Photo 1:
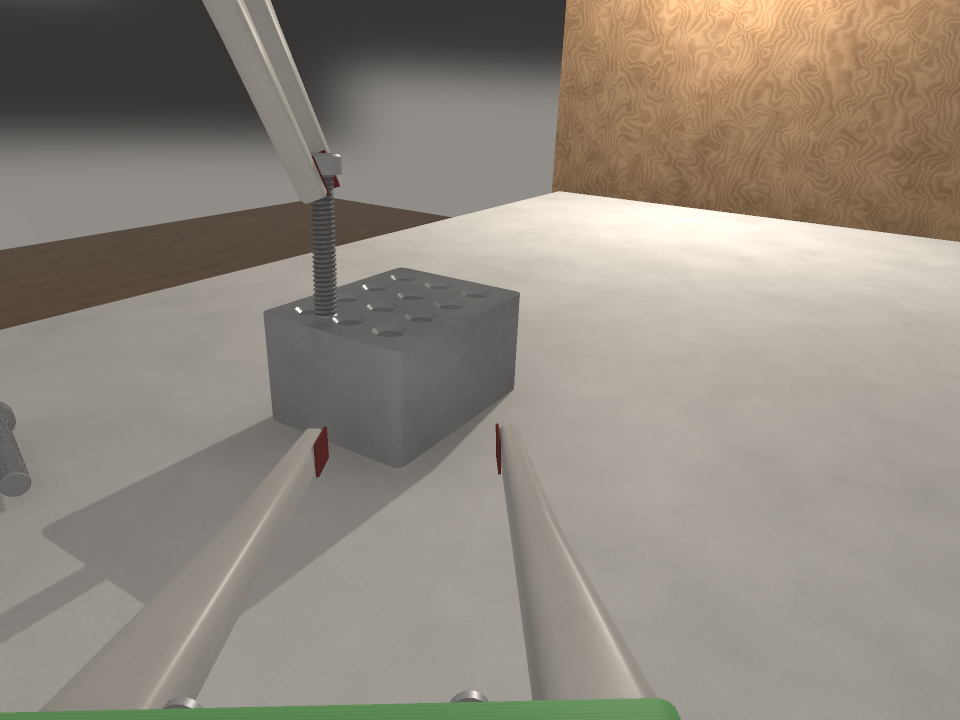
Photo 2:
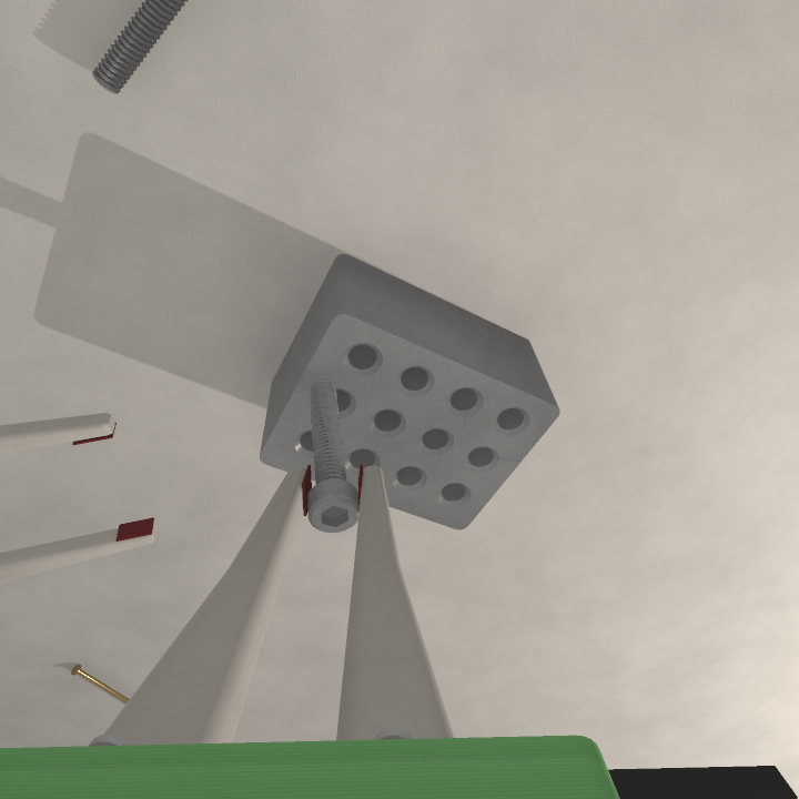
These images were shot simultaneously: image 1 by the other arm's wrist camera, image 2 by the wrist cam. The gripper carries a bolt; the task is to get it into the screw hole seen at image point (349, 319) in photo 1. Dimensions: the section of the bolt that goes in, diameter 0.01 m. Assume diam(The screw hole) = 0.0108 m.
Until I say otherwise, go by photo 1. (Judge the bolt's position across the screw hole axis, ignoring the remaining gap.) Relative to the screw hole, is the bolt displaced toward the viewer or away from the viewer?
Toward the viewer
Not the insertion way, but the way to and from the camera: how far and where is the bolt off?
2.2 mm too close to the camera
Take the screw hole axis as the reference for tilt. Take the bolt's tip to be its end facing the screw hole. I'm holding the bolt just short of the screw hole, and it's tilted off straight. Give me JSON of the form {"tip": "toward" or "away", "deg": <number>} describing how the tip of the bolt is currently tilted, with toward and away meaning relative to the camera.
{"tip": "toward", "deg": 4.7}
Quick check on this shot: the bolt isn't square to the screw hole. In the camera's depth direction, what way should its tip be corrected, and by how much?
Away from the camera, 4.7°
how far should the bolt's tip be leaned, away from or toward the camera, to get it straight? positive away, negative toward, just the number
+4.7°
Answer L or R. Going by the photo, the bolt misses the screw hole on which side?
L
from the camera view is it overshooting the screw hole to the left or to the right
to the left
